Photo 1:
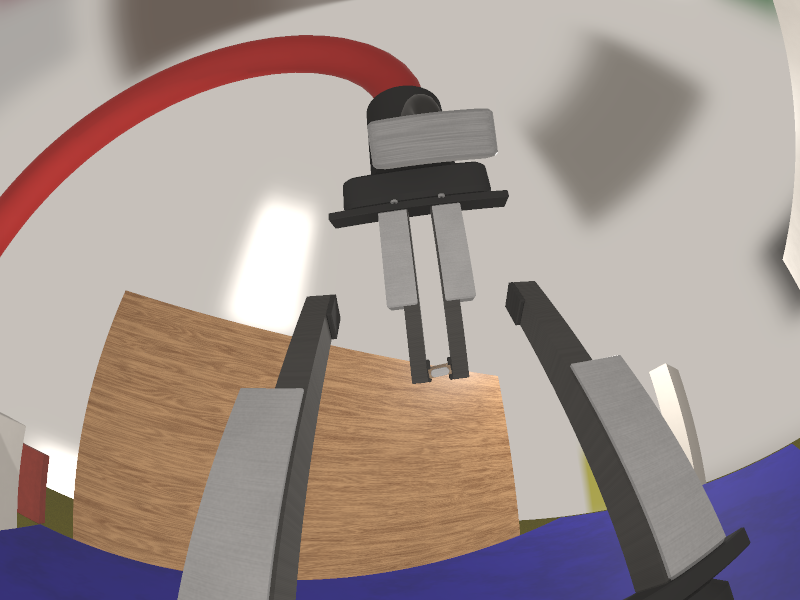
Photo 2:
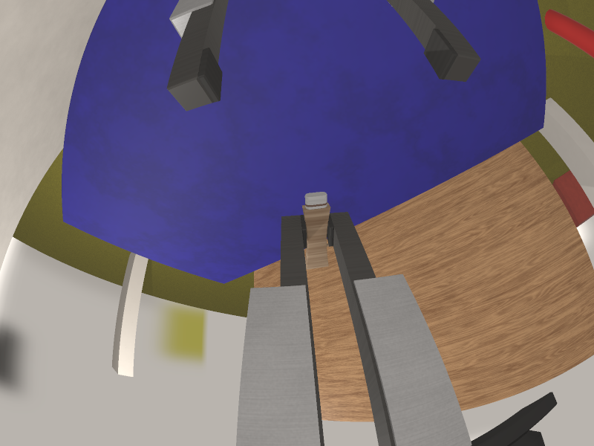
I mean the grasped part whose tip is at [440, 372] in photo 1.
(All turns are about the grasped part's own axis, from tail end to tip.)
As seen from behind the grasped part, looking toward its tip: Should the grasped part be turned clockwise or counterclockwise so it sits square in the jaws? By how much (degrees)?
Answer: counterclockwise, 6 degrees
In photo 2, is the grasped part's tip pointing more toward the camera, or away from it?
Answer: toward
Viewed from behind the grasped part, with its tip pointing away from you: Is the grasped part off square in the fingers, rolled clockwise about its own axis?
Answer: yes
